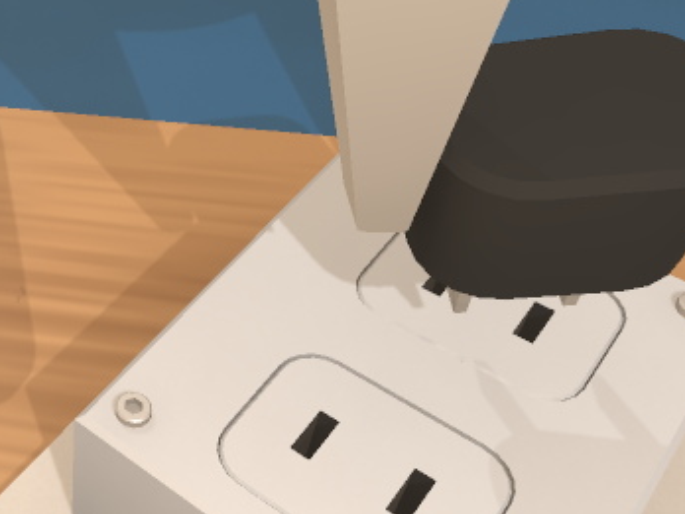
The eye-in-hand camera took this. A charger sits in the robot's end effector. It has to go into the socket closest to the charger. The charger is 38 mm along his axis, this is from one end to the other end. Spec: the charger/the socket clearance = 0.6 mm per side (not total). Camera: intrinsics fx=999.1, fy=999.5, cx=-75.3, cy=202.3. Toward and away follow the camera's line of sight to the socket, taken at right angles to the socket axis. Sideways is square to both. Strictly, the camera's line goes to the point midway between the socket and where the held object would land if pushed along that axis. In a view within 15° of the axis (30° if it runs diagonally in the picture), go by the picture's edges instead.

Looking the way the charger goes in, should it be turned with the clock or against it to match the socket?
With it
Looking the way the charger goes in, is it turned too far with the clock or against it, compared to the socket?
Against it
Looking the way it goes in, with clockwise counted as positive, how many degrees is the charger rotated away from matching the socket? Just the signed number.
-40
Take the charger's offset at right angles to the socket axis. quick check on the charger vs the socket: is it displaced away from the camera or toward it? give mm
toward the camera, 6 mm
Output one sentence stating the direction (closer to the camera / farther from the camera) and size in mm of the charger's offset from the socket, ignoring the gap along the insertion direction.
The charger is 6 mm closer to the camera.
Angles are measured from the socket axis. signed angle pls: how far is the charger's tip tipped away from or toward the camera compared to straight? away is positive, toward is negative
+13°
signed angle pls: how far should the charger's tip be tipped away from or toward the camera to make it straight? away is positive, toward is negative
-13°
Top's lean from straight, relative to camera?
13° toward the camera.
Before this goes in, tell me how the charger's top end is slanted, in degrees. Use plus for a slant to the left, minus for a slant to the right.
+2°
